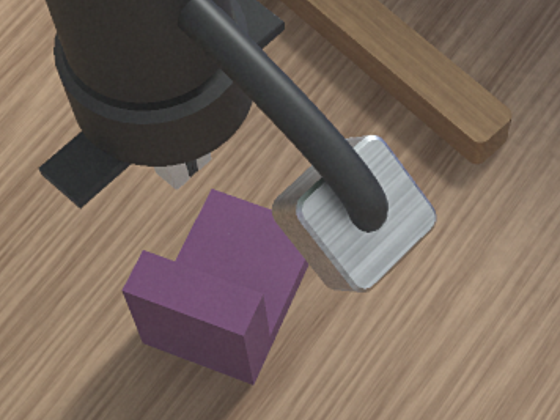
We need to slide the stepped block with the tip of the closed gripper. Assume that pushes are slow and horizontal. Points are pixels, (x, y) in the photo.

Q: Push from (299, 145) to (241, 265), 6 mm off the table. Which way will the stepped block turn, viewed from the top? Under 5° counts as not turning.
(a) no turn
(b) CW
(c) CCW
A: a
